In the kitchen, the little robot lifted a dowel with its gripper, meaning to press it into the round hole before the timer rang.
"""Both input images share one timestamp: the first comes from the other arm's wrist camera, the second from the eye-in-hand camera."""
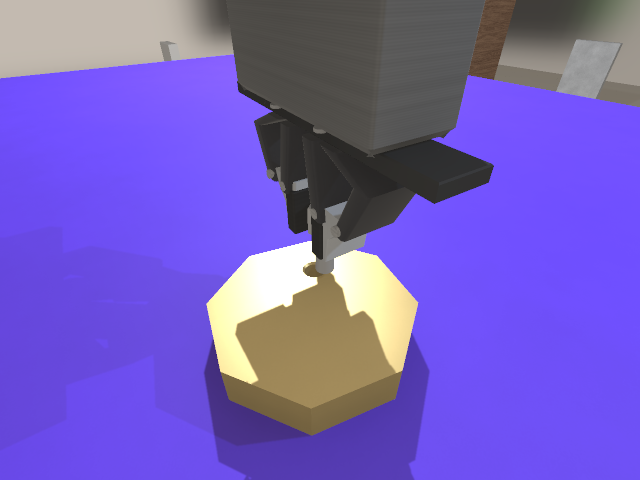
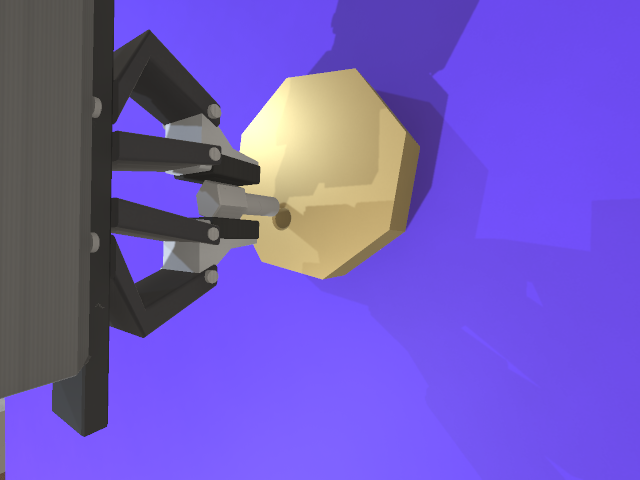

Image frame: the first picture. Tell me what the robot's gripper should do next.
Shift the dowel 0.0056 m left and 0.0030 m farther from the camera. Then slide it straight in.
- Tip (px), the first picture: [324, 268]
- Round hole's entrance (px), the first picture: [314, 269]
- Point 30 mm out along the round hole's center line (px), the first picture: [313, 223]
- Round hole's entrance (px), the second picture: [281, 218]
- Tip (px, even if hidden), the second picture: [272, 206]
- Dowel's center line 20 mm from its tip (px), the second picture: [242, 203]
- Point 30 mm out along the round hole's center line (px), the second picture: [234, 213]
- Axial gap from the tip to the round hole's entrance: 0.0031 m
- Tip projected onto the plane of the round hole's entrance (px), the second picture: [276, 207]
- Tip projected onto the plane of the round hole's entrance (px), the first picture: [324, 272]
